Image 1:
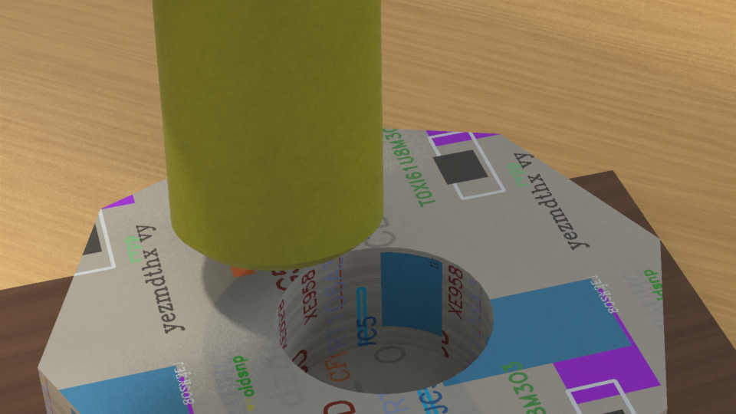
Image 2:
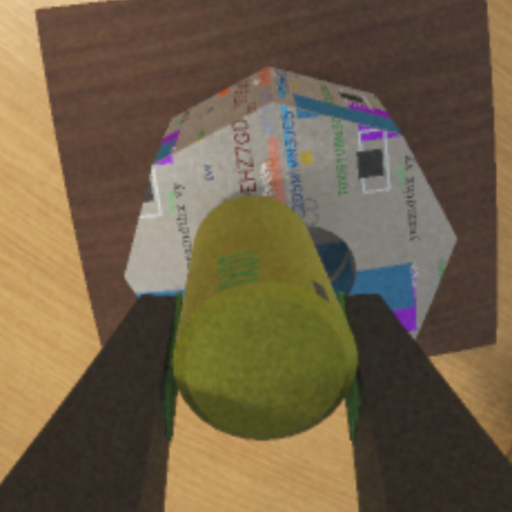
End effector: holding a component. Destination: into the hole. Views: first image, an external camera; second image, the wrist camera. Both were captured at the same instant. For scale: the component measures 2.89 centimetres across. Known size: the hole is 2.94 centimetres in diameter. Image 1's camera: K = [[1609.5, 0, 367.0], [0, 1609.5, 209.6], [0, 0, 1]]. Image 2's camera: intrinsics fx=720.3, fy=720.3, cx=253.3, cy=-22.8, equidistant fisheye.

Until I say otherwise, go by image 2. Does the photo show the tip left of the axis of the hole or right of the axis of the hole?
Left
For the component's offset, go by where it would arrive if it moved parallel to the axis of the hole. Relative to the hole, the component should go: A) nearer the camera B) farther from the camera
B
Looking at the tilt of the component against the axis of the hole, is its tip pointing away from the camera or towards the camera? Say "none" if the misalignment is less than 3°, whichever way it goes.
Away
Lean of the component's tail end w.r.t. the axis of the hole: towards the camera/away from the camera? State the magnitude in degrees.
Towards, 10°
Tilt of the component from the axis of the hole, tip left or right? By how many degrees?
Left, 3°
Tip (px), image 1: (278,224)
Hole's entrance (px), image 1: (384,316)
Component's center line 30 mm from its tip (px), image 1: (268,18)
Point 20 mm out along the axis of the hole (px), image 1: (381,199)
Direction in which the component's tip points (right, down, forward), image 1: [0.02, 0.88, 0.47]
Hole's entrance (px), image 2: (300,275)
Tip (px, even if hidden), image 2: (252,250)
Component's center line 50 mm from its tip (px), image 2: (261,327)
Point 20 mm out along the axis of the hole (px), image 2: (305,314)
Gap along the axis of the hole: 0.008 m
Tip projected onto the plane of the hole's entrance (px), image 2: (252,235)
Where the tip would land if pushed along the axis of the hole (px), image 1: (281,272)
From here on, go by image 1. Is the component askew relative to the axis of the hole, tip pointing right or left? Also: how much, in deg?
Left, 1°
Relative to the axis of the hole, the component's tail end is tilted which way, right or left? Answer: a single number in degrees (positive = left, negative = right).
-1
